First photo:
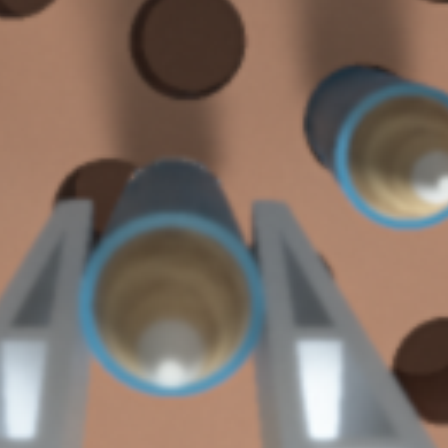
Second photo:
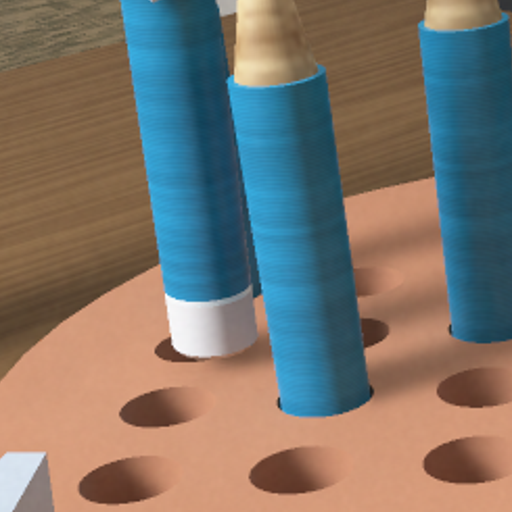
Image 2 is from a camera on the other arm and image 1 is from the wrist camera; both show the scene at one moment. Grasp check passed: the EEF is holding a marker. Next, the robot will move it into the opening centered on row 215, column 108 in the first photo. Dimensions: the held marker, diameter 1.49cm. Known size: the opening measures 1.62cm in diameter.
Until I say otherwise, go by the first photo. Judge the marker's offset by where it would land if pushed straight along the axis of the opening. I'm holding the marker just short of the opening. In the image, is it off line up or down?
up

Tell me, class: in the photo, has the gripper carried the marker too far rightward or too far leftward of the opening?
It has carried it too far rightward.

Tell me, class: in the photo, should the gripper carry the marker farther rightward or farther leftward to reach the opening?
It should carry it farther leftward.

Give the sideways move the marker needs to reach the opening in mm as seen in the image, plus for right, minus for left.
-9.4 mm

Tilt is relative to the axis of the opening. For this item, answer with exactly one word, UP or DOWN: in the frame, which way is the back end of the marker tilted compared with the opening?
UP

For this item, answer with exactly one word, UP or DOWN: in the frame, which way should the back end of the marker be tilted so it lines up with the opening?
DOWN

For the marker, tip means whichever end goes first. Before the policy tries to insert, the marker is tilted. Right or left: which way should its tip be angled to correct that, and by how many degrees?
Right, 2 degrees
